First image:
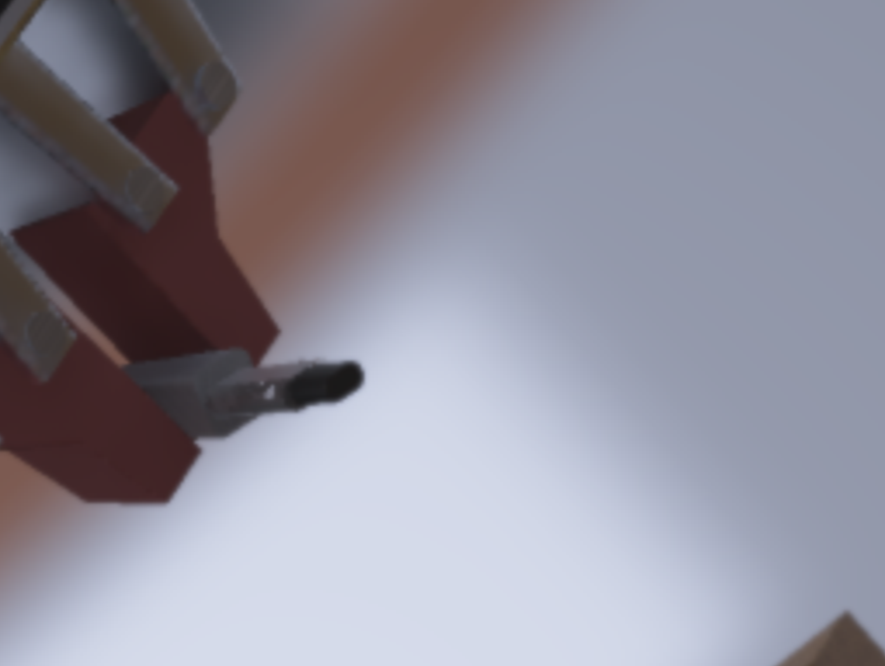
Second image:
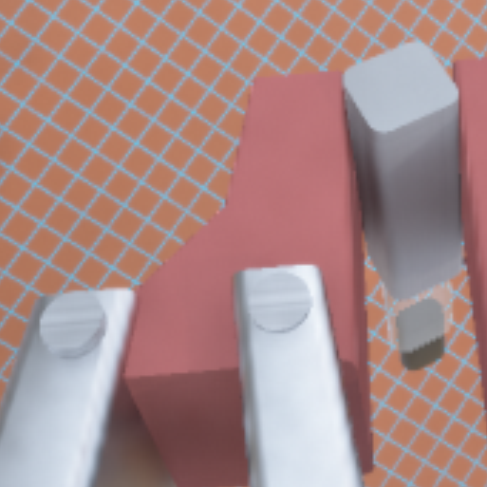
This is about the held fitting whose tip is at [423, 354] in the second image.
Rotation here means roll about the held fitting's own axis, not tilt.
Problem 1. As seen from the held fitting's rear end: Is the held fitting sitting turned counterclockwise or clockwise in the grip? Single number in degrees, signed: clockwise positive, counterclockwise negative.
-23
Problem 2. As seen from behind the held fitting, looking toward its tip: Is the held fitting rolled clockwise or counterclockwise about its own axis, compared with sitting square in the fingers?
Counterclockwise
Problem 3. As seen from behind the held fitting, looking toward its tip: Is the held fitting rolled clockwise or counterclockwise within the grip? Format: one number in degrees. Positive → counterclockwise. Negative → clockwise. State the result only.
23
